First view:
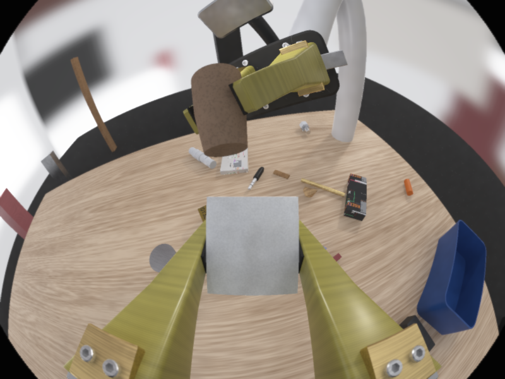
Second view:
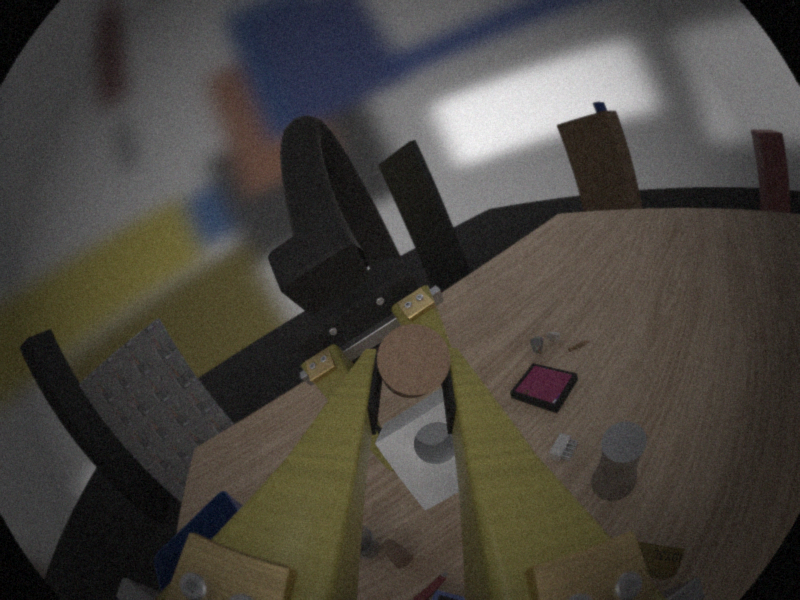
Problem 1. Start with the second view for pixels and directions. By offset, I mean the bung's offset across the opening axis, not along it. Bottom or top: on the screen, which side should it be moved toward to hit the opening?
bottom
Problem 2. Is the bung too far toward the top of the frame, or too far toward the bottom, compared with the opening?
Too far toward the top
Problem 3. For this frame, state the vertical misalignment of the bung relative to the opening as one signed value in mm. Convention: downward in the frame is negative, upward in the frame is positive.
+28.8 mm
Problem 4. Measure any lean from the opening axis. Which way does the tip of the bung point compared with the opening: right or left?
Left
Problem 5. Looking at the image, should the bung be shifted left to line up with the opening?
No
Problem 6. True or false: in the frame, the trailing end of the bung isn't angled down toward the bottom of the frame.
True
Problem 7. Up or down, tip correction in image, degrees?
Up 12.3°
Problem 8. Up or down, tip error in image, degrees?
Down 12.3°
